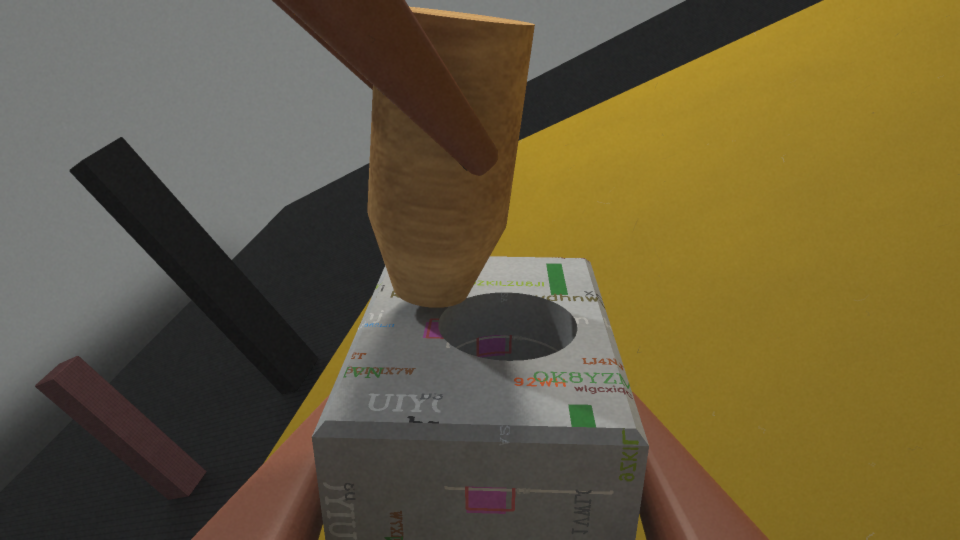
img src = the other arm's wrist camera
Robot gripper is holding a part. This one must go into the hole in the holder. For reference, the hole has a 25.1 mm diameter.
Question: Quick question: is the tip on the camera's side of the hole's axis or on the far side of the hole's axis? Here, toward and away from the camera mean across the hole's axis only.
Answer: far side
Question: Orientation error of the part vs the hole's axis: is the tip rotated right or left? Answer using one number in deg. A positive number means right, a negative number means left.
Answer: -6
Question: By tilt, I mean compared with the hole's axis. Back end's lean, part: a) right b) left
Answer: a
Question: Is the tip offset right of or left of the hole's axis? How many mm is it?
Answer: 14.1 mm left
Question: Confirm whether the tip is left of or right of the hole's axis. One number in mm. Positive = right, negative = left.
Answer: -14.1
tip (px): (430, 290)
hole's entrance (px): (507, 323)
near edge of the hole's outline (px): (512, 360)
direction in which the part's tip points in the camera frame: [-0.11, 0.91, 0.41]
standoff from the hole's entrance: 3.2 mm
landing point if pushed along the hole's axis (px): (431, 305)
